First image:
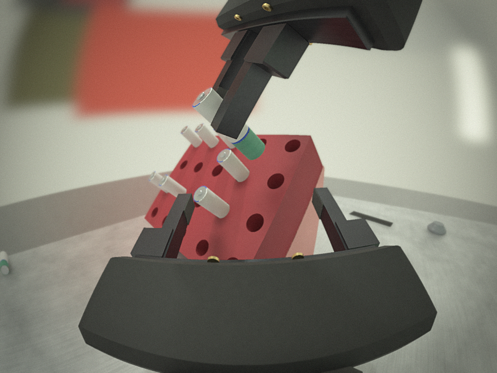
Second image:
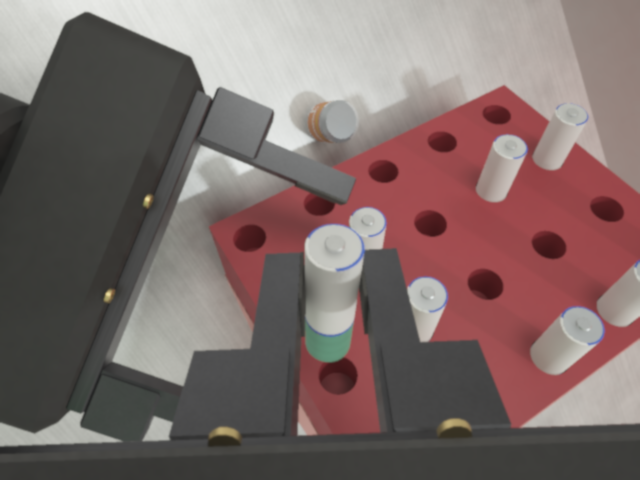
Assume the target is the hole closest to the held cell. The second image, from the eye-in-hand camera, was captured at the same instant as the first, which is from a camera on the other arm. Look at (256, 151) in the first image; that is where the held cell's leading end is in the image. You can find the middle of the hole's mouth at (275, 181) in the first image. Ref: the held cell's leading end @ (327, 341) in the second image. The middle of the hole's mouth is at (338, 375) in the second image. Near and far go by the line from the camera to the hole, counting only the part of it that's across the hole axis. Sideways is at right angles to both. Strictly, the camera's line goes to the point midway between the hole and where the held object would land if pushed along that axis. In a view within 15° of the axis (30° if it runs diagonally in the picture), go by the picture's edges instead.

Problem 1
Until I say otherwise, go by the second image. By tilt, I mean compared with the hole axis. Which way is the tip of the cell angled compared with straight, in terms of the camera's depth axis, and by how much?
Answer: Toward the camera, 5°
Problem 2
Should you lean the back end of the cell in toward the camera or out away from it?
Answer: toward
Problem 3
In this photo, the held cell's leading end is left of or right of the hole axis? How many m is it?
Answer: 0.004 m left
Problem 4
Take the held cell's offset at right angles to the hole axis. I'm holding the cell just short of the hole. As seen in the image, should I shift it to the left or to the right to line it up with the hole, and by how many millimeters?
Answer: To the right, 4 mm
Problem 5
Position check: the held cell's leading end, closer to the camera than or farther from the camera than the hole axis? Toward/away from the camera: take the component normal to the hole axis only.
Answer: Closer
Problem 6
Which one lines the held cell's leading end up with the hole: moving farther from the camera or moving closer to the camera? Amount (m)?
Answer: 0.002 m farther
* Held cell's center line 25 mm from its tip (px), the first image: (231, 126)
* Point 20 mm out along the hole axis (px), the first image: (264, 166)
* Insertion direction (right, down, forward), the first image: [0.51, 0.51, 0.69]
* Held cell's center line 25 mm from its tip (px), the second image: (330, 300)
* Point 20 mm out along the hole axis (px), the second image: (338, 356)
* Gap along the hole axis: 0.038 m
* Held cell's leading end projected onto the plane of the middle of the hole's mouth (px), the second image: (328, 379)
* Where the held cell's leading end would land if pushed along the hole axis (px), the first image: (279, 182)
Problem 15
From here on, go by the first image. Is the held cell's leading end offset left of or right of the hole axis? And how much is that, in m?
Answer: 0.002 m right
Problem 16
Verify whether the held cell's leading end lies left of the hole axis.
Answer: No
